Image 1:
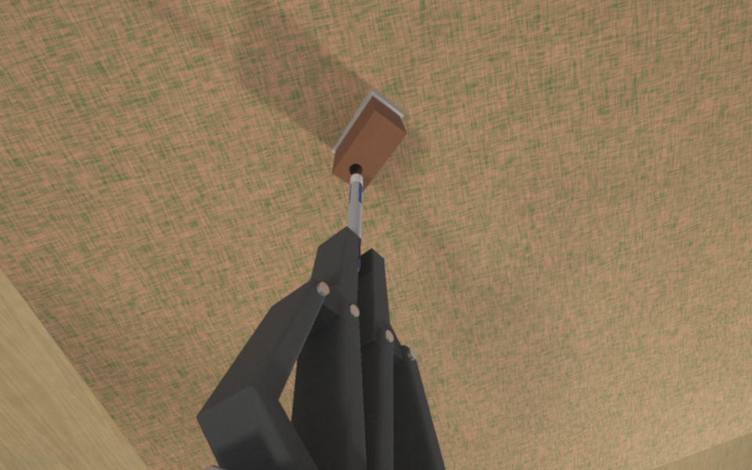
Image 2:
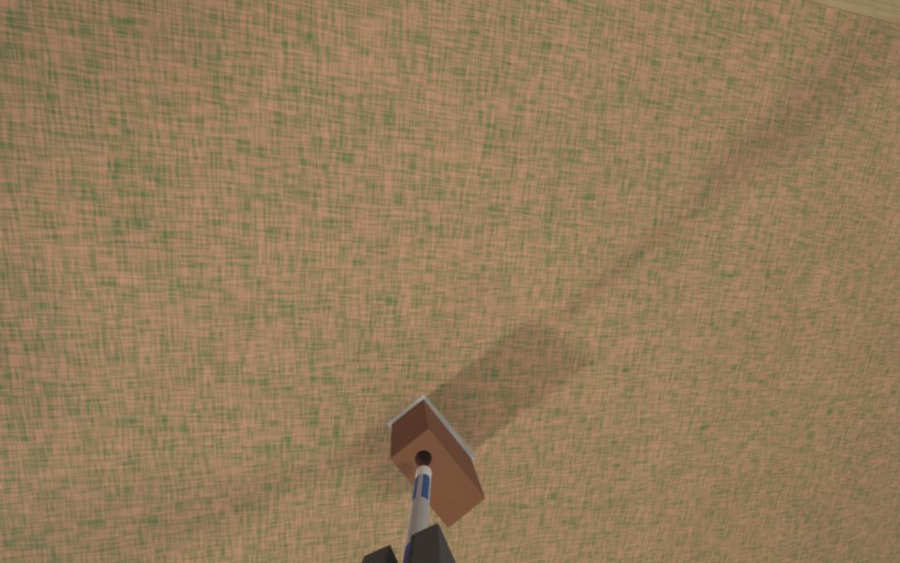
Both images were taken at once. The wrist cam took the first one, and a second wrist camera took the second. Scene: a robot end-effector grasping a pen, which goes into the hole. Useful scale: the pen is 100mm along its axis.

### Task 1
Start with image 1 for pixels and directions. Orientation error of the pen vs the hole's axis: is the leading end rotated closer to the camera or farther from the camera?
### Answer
Closer
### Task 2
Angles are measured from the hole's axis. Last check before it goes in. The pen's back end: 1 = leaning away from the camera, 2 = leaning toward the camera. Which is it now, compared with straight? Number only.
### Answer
1
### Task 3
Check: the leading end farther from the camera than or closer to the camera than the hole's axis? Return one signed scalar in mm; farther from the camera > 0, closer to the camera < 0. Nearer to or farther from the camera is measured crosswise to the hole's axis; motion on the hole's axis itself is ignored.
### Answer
0
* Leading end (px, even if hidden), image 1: [356, 178]
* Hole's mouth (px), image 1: [355, 170]
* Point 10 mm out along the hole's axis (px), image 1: [355, 175]
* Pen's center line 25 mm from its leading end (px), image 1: [355, 199]
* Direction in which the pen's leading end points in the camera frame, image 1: [-0.02, -0.62, 0.79]
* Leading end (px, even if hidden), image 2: [423, 472]
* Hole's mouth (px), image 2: [423, 458]
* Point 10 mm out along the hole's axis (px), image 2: [424, 468]
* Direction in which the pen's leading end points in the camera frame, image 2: [-0.01, -0.01, 1.00]
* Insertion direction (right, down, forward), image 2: [-0.12, -0.07, 0.99]
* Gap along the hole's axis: 13 mm
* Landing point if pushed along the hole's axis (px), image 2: [422, 459]
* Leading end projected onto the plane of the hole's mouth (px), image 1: [356, 170]
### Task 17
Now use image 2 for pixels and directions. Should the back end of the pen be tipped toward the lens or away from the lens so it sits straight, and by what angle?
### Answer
Away from the lens, 4°
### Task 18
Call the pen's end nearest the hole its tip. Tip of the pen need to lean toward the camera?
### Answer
Yes
